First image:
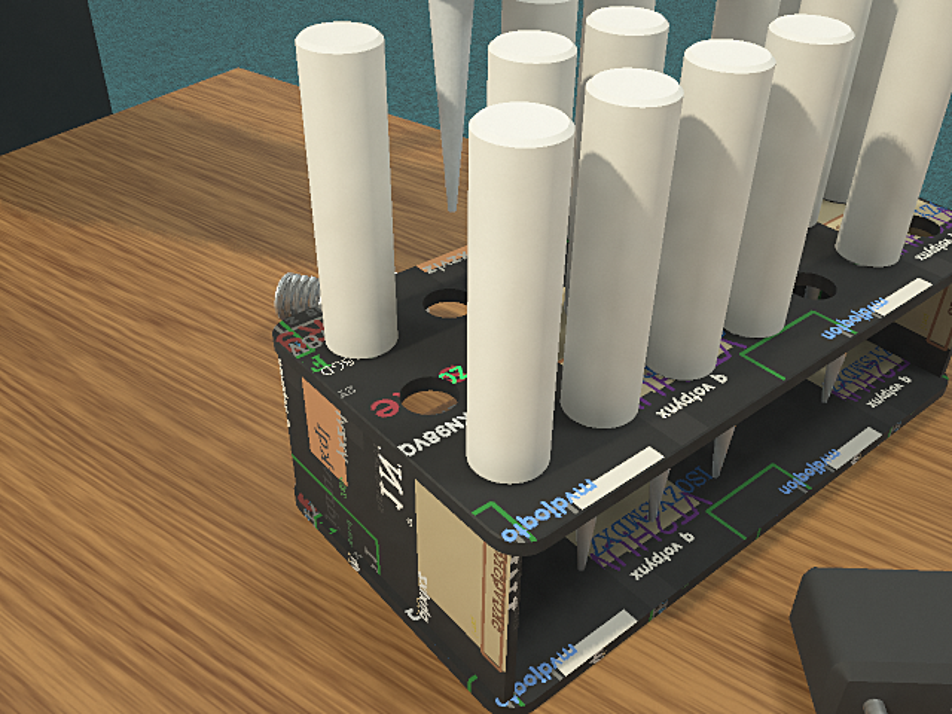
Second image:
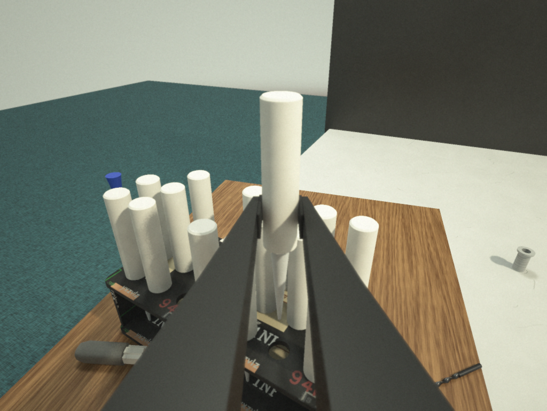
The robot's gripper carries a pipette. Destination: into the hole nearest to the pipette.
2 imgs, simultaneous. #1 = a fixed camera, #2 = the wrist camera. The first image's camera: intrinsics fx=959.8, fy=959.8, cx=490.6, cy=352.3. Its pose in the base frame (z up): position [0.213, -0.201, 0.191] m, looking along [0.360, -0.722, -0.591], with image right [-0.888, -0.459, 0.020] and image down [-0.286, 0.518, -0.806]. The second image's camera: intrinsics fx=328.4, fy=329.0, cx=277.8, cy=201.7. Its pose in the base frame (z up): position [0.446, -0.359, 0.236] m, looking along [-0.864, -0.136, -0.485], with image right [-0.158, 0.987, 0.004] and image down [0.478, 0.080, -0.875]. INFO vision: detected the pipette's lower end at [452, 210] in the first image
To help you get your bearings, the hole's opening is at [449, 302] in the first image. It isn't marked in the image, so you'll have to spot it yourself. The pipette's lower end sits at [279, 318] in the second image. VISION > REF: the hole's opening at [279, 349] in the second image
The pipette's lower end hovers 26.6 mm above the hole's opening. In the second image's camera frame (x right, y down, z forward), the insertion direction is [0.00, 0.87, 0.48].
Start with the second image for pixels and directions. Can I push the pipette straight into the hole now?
Yes. It's lined up and straight, so guide it straight in.
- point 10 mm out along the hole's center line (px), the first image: [448, 269]
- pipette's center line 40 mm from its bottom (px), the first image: [451, 42]
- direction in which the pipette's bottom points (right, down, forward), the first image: [-0.02, 0.81, 0.59]
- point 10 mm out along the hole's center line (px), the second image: [279, 339]
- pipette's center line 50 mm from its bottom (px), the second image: [279, 249]
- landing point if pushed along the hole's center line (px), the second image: [279, 348]
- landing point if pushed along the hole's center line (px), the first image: [452, 303]
